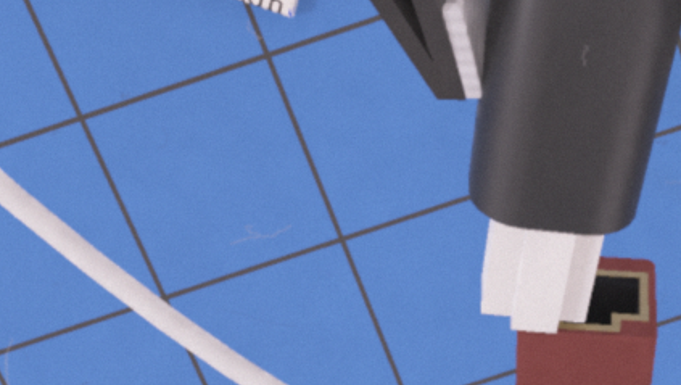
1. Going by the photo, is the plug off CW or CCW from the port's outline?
It's off 5° CCW.
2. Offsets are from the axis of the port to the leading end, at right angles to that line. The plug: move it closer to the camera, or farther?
Farther
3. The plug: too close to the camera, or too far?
Too close
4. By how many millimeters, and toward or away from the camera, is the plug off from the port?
4.5 mm toward the camera.
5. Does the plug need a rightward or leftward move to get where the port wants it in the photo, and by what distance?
Rightward, 6.5 mm
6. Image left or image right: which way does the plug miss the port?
Image left
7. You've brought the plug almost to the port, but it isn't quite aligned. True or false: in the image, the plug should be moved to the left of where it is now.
False
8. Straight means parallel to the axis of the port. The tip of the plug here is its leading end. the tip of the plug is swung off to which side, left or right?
left
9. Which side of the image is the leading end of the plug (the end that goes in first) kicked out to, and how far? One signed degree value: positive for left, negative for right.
7°
